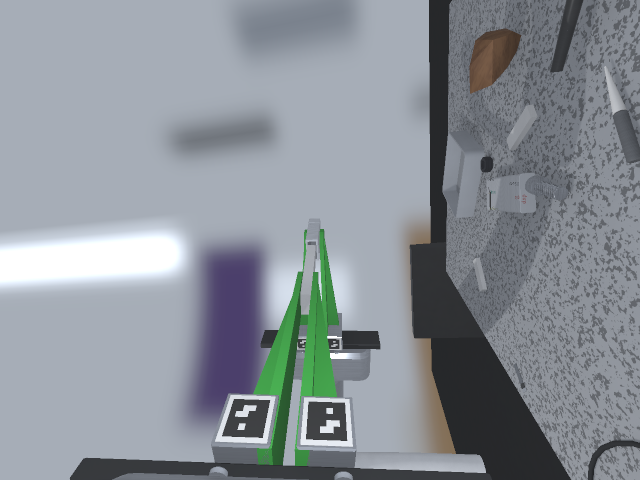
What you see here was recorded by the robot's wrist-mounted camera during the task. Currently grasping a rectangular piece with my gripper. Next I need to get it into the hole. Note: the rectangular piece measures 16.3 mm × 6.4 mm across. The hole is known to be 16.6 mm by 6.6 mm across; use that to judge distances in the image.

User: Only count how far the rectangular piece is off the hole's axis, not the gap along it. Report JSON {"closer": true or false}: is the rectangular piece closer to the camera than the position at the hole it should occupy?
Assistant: {"closer": true}
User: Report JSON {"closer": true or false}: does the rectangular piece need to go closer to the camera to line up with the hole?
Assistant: {"closer": false}
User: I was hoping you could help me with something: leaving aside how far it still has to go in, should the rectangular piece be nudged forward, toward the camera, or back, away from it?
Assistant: back
